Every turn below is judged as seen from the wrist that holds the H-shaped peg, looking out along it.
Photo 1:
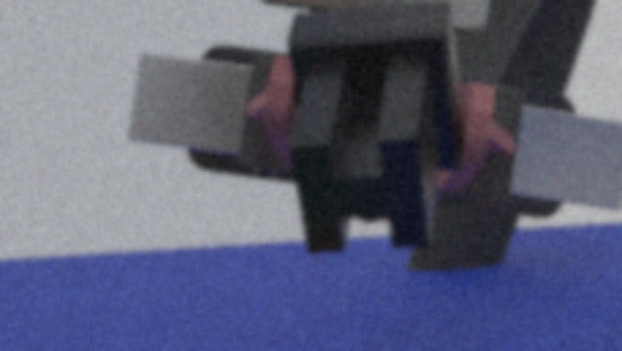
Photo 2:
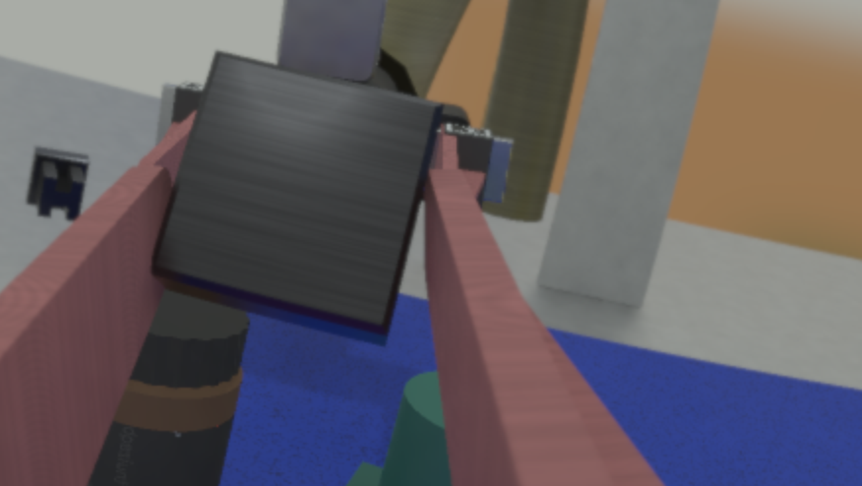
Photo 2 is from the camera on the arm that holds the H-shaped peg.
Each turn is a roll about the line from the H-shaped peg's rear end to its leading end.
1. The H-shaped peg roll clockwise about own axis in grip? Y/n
Yes

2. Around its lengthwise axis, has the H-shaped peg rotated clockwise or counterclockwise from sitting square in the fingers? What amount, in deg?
14° clockwise
